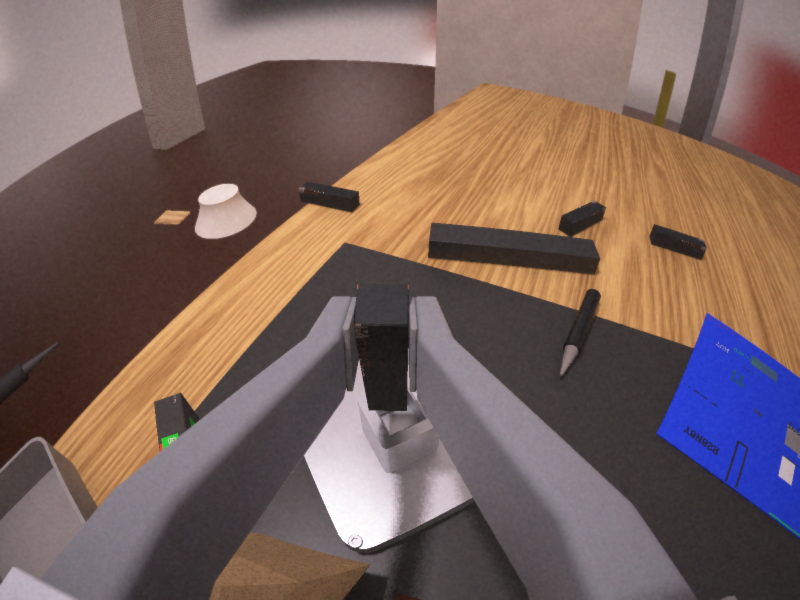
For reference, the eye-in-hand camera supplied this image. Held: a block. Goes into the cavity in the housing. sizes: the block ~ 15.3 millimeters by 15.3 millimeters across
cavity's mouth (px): (399,410)
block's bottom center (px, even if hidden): (388,394)
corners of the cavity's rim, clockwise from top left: (373,403), (407,388), (426,417), (390,433)
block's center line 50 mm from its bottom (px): (383,324)
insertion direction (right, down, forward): [0.00, 0.72, 0.69]
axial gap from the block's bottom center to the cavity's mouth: 16.4 mm
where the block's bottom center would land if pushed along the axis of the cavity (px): (389,414)
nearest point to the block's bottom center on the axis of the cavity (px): (399,390)
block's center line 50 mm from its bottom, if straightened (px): (384,307)
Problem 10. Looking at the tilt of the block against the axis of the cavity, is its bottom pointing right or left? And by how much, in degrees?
0°
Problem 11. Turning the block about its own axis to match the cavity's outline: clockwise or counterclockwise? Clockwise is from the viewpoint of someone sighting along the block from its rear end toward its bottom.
counterclockwise
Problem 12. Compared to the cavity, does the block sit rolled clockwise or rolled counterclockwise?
clockwise
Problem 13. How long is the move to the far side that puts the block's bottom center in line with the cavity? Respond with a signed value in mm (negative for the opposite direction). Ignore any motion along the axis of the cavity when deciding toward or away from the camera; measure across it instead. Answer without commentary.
+1.6
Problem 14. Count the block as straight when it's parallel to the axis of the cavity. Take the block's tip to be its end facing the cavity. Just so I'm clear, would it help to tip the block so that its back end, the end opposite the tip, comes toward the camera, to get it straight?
No
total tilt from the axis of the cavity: 8°
